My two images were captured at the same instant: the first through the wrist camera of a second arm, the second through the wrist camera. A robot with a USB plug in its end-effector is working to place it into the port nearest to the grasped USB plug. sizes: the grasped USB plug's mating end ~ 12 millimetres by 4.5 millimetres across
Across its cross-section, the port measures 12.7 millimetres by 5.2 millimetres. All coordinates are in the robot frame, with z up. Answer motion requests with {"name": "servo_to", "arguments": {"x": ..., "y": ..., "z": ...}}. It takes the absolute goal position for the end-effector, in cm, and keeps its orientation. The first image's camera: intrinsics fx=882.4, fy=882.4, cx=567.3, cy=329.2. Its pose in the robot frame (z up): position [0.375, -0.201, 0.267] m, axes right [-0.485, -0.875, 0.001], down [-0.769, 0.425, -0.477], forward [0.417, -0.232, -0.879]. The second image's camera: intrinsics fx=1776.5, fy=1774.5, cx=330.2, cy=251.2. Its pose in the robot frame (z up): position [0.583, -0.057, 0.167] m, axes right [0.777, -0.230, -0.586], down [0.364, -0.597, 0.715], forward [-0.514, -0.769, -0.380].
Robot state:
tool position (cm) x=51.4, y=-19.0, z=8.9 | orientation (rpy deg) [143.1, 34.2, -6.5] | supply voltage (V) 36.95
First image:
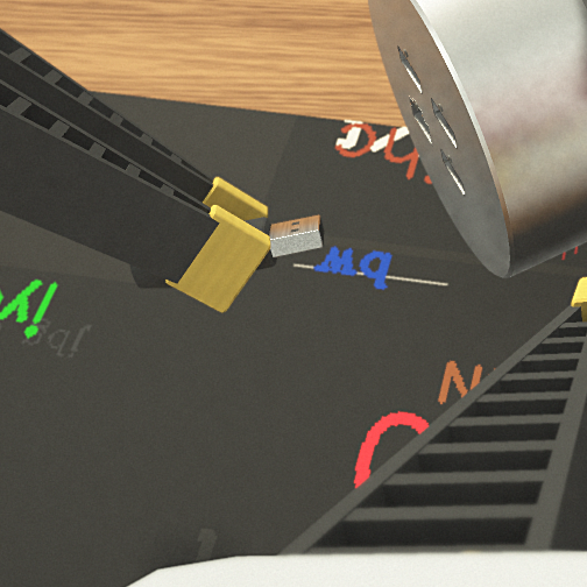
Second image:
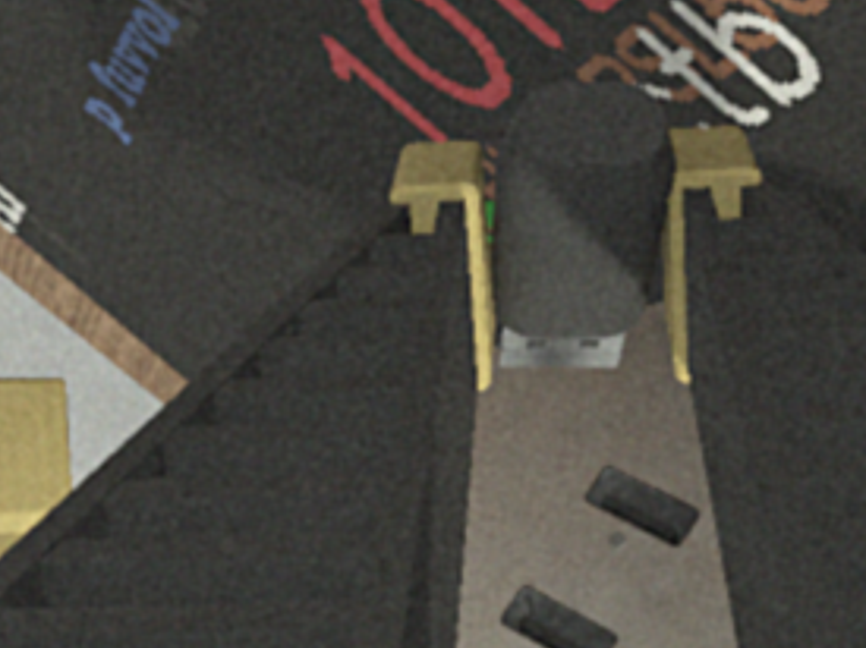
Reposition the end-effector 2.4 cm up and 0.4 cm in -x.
{"name": "servo_to", "arguments": {"x": 51.0, "y": -19.0, "z": 11.3}}
